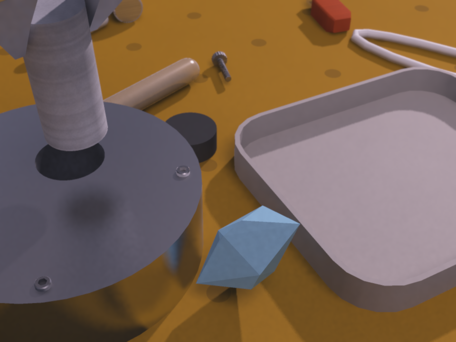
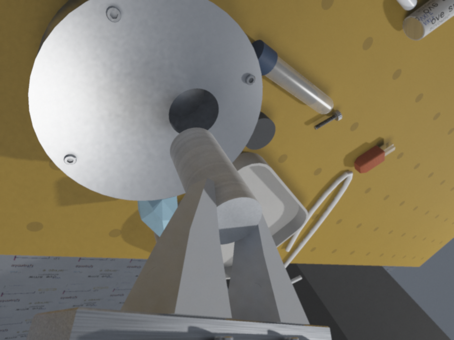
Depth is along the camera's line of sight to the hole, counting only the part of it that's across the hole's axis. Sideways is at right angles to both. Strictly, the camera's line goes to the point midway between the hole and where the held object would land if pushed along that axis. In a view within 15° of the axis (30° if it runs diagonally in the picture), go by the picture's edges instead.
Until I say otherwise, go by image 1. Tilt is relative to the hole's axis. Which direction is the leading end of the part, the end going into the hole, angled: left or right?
right
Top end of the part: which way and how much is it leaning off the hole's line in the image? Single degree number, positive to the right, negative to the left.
-2°
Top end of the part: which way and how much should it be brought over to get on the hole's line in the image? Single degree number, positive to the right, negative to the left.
2°
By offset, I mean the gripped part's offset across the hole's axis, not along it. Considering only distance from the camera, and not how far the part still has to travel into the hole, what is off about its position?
It is too close to the camera
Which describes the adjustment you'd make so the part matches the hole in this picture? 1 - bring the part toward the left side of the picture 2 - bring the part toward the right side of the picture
1
